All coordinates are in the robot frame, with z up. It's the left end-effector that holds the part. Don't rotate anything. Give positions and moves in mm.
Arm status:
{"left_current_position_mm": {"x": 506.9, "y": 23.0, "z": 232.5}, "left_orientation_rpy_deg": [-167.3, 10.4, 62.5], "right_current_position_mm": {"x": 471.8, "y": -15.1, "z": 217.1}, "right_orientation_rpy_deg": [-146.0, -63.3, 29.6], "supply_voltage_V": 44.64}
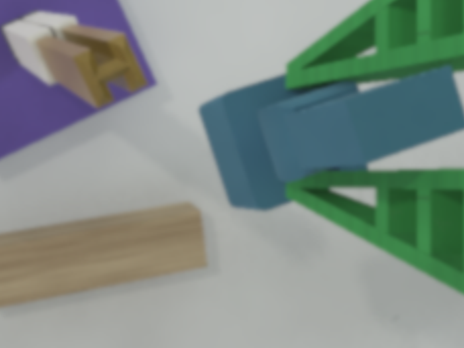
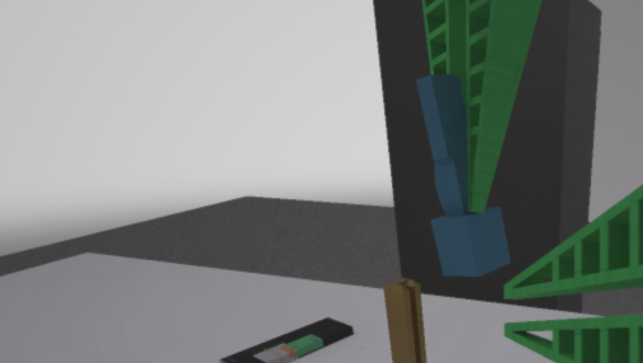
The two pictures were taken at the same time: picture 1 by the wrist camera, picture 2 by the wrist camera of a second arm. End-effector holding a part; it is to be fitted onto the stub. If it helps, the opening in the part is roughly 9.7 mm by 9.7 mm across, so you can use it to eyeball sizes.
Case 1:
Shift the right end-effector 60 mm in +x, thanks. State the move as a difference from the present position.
{"x": 60.0, "y": 0.0, "z": 0.0}
